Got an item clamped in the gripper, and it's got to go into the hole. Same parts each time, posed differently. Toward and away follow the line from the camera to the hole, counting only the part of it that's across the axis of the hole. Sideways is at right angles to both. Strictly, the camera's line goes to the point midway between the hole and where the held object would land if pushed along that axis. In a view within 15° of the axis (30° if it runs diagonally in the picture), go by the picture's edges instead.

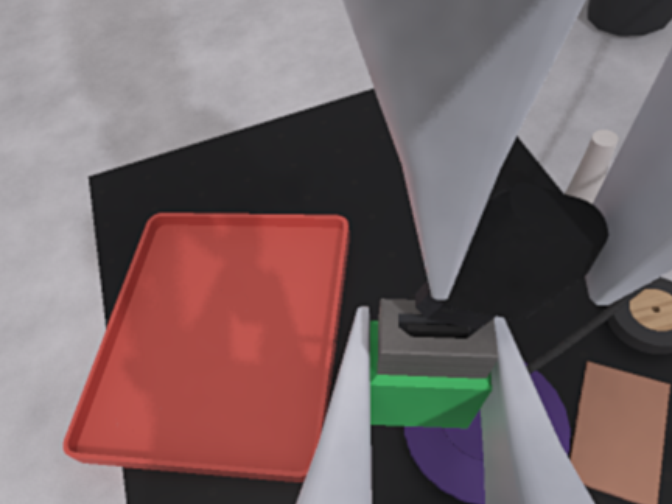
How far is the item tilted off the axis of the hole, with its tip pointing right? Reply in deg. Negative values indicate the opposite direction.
-17.5
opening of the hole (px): [438, 326]
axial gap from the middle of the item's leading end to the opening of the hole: 4.7 mm

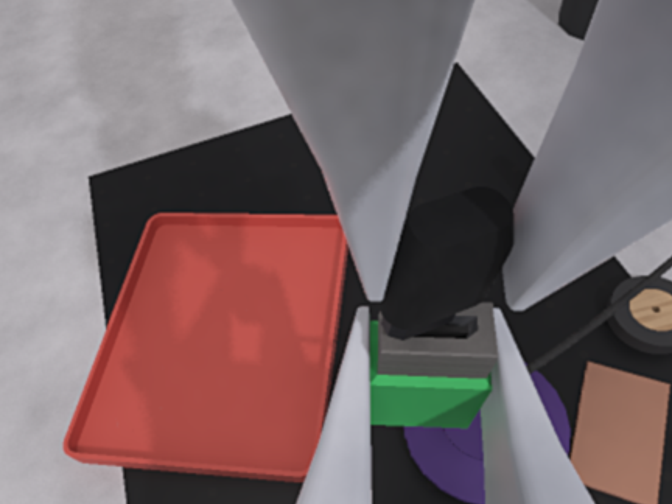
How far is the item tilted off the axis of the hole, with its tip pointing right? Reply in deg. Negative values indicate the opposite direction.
-3.1
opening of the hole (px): [438, 326]
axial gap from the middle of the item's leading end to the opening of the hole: 1.6 mm

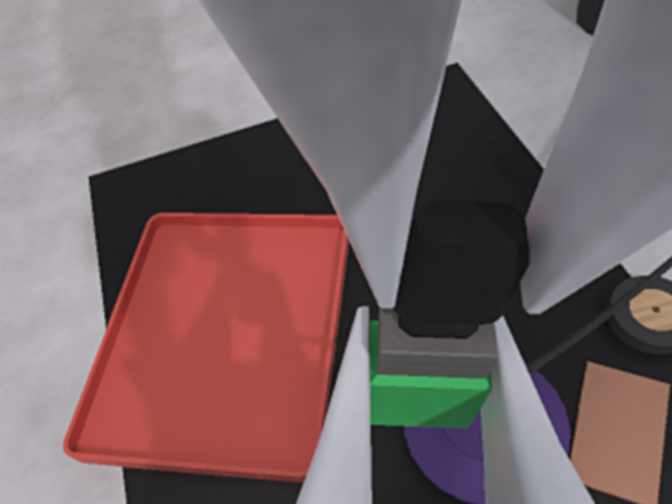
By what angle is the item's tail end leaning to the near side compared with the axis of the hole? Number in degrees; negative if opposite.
0.0
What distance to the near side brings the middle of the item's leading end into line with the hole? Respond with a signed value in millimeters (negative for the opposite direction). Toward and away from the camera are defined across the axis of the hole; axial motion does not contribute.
0.0
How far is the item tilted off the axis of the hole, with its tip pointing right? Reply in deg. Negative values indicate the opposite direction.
0.0
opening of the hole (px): [438, 326]
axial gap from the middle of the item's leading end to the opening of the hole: 0.2 mm

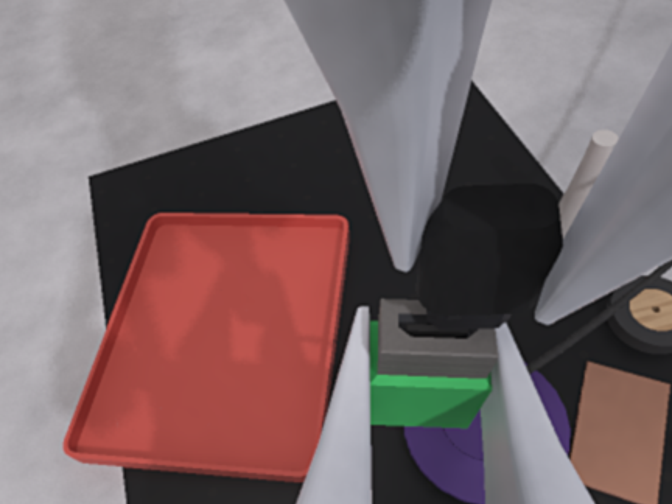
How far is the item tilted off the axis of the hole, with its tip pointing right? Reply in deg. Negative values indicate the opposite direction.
+3.1
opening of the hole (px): [438, 326]
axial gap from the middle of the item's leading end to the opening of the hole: 3.6 mm

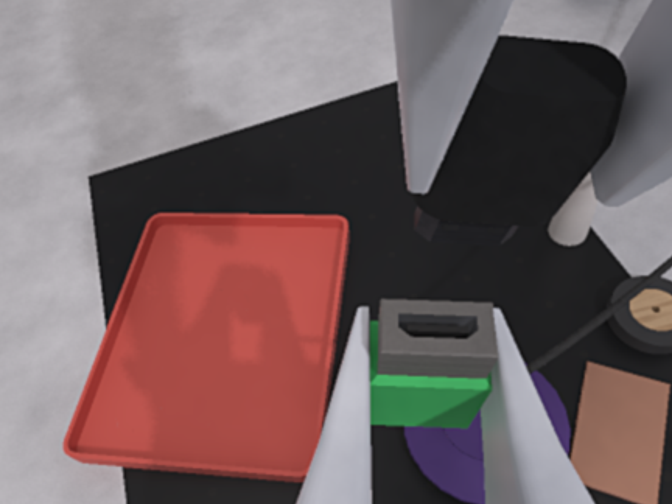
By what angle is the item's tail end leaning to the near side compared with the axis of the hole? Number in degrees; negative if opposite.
+4.6
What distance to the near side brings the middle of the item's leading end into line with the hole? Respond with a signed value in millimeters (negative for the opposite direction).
+2.3
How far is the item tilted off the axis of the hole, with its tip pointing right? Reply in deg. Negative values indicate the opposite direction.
-6.8
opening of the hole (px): [438, 326]
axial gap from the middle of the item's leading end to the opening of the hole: 23.8 mm

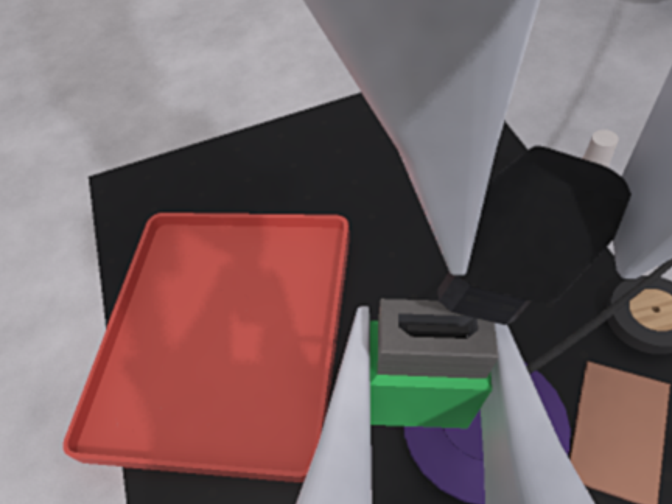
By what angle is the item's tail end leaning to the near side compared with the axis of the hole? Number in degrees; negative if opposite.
-15.6
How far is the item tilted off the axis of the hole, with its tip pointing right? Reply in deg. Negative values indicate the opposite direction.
-11.3
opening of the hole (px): [438, 326]
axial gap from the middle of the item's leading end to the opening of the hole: 6.7 mm

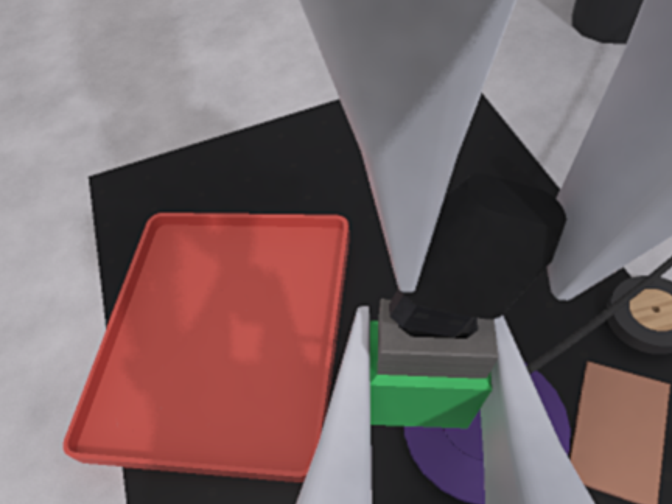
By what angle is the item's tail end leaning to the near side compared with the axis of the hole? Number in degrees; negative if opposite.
-12.9
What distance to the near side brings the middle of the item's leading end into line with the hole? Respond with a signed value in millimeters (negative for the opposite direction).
-2.2
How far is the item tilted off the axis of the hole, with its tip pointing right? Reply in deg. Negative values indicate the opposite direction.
-14.1
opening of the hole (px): [438, 326]
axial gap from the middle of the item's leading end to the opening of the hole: 3.8 mm

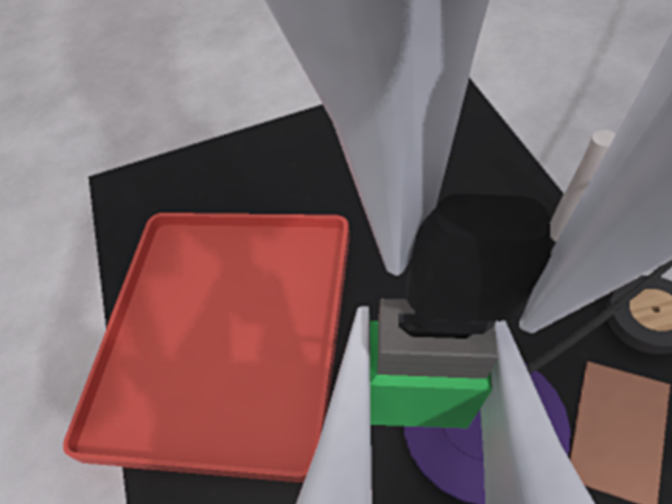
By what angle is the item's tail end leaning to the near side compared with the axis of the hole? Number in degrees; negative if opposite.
0.0
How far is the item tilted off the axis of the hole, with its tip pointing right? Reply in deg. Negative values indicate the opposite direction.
0.0
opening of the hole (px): [438, 326]
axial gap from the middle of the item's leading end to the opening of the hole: 1.6 mm
